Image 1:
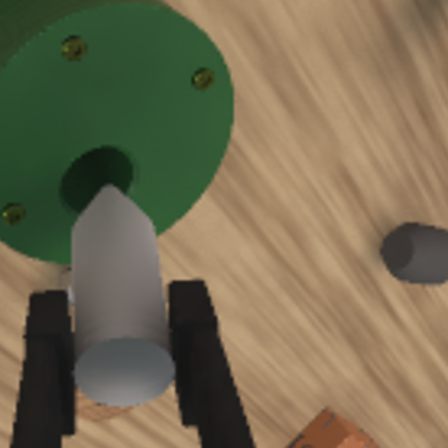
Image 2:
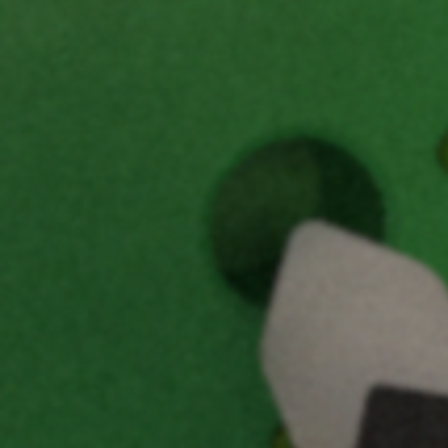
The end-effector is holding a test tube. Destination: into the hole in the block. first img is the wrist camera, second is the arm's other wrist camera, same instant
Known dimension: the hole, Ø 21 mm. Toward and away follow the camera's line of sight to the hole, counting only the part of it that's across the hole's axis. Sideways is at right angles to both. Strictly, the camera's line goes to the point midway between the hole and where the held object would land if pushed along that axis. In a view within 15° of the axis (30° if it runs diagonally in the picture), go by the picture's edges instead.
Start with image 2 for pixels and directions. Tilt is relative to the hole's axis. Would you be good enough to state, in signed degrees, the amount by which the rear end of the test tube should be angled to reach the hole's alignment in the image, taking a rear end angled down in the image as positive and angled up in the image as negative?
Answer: -21°

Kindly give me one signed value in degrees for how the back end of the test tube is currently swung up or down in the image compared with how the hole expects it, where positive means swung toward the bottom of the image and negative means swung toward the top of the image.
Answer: +21°

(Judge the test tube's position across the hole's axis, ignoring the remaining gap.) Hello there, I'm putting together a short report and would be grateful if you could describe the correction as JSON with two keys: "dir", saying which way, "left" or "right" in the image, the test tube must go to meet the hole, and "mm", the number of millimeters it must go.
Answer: {"dir": "right", "mm": 0.9}
